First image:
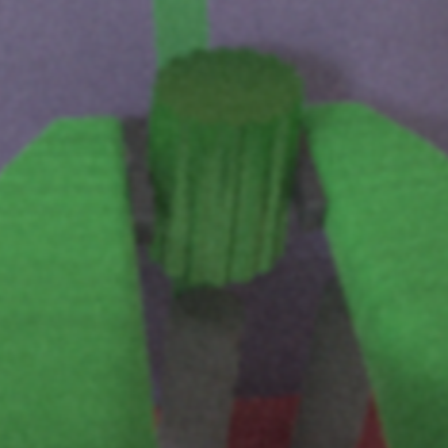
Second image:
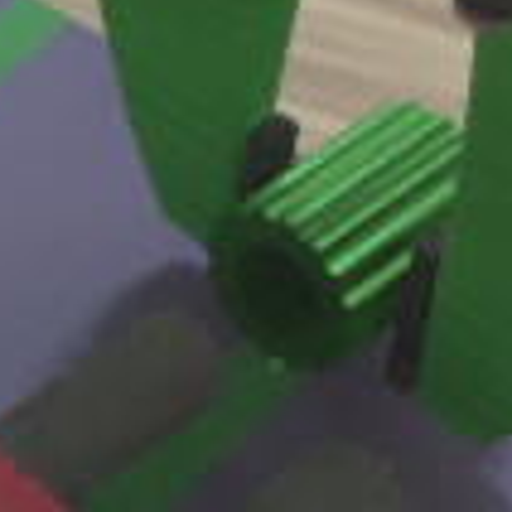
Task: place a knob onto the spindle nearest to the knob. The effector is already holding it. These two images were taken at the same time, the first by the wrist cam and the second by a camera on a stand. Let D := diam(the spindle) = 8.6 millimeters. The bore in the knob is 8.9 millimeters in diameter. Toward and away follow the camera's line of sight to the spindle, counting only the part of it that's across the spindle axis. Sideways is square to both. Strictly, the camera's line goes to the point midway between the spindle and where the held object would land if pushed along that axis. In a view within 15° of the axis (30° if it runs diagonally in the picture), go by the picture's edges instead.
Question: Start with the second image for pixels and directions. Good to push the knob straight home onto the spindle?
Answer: Yes. It's lined up and straight, so guide it straight on.
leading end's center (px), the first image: (214, 240)
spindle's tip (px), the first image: (207, 303)
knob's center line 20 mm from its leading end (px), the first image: (227, 103)
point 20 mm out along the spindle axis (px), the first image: (220, 181)
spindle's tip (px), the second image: (194, 349)
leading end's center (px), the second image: (276, 290)
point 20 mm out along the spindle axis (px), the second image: (340, 245)
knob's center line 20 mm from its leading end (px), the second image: (415, 192)
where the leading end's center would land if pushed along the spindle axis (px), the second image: (194, 348)
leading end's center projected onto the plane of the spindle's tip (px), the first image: (207, 304)
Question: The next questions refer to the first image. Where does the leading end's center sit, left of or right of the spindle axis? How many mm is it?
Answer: 0 mm
